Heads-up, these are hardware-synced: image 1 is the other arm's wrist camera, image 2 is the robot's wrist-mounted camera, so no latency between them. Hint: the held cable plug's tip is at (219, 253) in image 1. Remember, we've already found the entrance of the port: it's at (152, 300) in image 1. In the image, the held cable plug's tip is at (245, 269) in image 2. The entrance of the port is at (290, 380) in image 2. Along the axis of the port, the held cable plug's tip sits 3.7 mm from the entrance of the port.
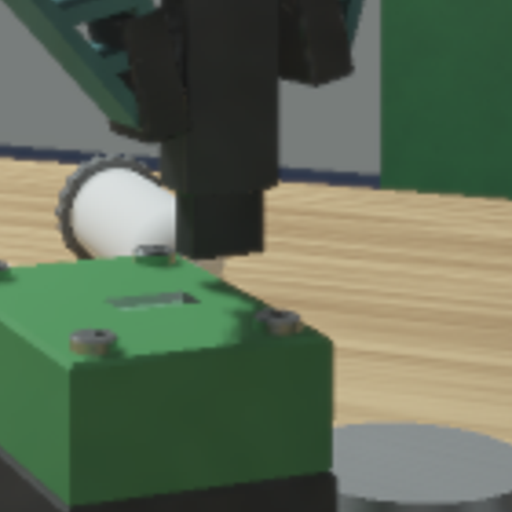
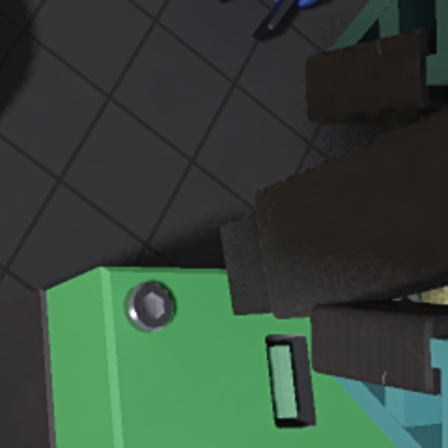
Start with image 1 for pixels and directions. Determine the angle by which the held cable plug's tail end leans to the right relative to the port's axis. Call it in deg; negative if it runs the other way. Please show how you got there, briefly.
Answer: Leading end at (219, 253)
30 mm back along its center line: (220, 45)
If it were straight, that would be at (220, 45)
The difference has a component of 0.0 px to the left
At about 6.95 px/mm, that's 0.0 / 6.95 = 0.0 mm
Its tail end leans asin(0.0 / 30) = 0° that way
Final answer: 0
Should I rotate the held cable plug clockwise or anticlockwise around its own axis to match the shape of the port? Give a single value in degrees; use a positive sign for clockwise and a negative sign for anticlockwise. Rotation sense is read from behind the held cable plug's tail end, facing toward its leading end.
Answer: 3
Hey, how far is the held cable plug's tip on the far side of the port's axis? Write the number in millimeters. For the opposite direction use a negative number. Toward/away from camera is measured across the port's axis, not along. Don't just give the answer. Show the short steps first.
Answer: Image 1: leading end at (219, 253), port at (152, 300)
Image 2: leading end at (245, 269), port at (290, 380)
Let g be the gap along the axis, d the offset away from image 1's camera, and s the offset to the right in image 1
s ≈ 9.4 mm
In image 1 it looks 6.8 mm out along the axis: 0.97 g + 0.25 d = 6.8
In image 2 it looks -2.7 mm out along the axis: 0.6 g - 0.68 d + 0.42 s = -2.7
Solving: g = 3.7 mm, d = 13.0 mm
Final answer: 13.0
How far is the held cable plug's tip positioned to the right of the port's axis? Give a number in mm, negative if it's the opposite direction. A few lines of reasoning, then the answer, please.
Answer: Leading end at (219, 253), port at (152, 300)
Gap along the axis ≈ 3.7 mm
Pushed straight in, it lands at (219, 278)
Its miss has a component of 66.7 px to the right
Scale that way ≈ 7.07 px/mm
Offset = 66.7 / 7.07 = 9.4 mm
Final answer: 9.4
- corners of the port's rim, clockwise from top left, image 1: (102, 299), (183, 290), (203, 302), (121, 310)
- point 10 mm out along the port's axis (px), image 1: (152, 228)
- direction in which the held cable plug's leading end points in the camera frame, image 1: [0.00, 1.00, 0.01]
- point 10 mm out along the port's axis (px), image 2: (340, 372)
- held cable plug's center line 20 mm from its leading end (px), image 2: (346, 234)
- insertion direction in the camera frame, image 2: [-0.37, 0.22, 0.90]
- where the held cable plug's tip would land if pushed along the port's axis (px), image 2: (229, 275)
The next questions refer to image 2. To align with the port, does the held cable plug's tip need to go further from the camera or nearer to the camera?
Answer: further
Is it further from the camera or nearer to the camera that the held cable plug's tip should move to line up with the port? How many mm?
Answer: 4.9 mm further
